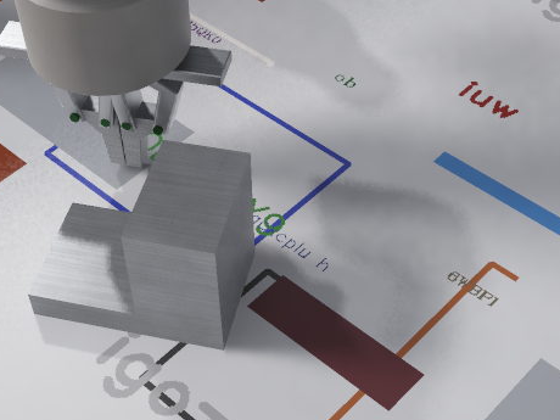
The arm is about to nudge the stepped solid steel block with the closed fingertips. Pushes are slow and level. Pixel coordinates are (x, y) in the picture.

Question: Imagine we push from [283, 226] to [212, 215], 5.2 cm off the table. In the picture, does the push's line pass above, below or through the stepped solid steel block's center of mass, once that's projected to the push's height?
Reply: Through it

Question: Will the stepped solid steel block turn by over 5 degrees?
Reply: No.
